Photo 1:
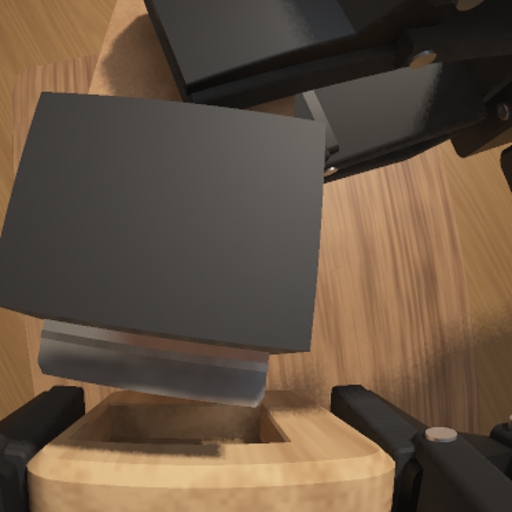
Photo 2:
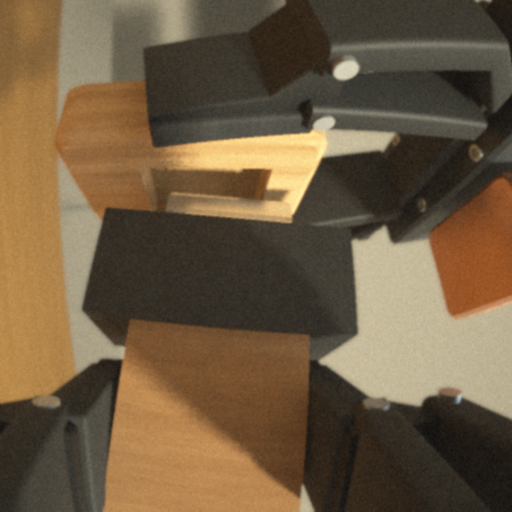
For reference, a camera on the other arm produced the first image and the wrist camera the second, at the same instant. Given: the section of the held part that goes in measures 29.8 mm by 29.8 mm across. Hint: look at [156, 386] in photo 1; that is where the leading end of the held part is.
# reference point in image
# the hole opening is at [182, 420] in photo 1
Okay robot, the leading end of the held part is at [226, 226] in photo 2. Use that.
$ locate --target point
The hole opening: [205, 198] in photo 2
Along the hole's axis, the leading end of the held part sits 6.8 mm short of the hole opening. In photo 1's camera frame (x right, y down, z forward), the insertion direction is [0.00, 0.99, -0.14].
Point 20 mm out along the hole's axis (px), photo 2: [205, 268]
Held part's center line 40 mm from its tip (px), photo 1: [191, 154]
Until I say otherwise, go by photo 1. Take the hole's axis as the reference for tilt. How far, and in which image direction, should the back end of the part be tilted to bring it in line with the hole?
8.1° to the left
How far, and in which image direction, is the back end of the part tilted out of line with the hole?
8.1° to the right
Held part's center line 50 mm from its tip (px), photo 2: [210, 415]
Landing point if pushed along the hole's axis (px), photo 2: [226, 204]
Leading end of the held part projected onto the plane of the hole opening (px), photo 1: [156, 427]
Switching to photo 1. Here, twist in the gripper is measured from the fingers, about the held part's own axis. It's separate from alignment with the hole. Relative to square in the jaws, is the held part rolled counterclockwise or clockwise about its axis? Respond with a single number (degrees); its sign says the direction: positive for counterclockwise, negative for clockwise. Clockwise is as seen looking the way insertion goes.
-0.3
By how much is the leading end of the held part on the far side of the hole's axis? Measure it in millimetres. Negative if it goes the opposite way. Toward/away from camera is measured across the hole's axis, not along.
-5.6
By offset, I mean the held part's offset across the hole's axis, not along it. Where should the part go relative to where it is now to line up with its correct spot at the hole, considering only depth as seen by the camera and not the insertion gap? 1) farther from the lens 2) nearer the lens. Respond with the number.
1
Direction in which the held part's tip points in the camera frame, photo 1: [-0.14, 0.96, -0.22]
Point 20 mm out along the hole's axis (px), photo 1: [182, 305]
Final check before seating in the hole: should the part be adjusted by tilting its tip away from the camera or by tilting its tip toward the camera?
It should be adjusted by tilting its tip 4.5° away from the camera.
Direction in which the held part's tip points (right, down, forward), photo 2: [0.11, -0.88, 0.46]
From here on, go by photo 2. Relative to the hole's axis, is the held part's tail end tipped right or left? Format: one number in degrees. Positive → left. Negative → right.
4.7
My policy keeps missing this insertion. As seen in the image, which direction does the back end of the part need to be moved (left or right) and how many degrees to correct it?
Right, 4.7 degrees
